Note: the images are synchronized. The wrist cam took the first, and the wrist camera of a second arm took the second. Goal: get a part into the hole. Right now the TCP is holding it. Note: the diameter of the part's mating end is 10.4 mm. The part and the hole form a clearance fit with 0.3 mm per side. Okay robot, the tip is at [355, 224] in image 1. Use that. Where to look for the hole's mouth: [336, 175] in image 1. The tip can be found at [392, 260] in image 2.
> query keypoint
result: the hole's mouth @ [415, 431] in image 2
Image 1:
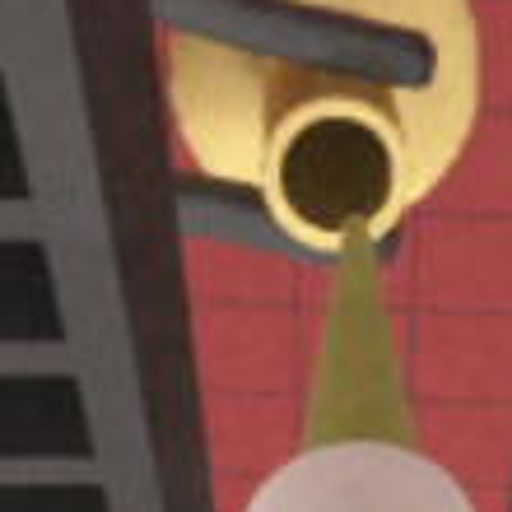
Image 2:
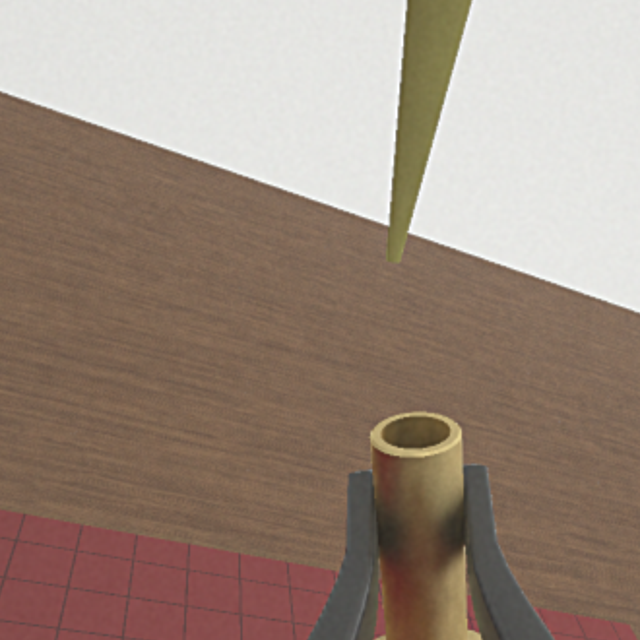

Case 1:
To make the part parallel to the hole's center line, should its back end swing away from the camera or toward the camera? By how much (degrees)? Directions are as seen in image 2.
toward, 1°
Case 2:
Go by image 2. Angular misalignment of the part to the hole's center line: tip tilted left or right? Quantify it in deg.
left, 13°
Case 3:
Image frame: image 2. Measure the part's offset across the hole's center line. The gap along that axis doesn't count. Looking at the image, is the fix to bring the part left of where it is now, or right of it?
The fix is to bring it right.
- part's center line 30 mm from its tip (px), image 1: [358, 411]
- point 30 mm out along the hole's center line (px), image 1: [345, 254]
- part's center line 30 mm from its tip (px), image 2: [433, 34]
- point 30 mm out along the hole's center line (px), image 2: [405, 242]
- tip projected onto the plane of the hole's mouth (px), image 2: [403, 430]
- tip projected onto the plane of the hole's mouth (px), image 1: [346, 155]
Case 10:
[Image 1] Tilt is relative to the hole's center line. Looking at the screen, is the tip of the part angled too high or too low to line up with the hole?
Too high
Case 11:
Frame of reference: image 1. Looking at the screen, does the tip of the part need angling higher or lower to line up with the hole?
Lower
